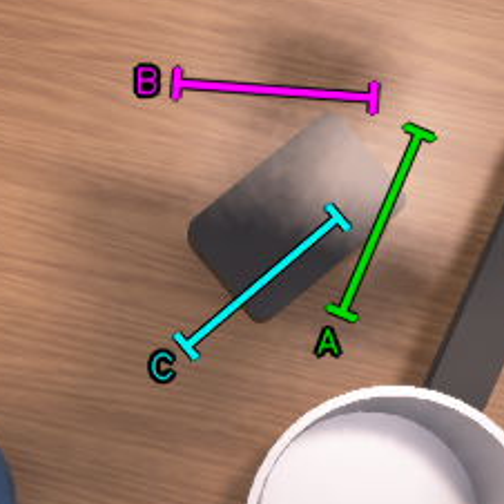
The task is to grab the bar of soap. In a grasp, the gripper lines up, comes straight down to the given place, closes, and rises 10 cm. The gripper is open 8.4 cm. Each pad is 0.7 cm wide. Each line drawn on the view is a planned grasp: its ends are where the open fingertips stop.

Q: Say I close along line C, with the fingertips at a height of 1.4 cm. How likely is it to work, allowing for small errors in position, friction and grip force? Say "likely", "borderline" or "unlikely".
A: unlikely
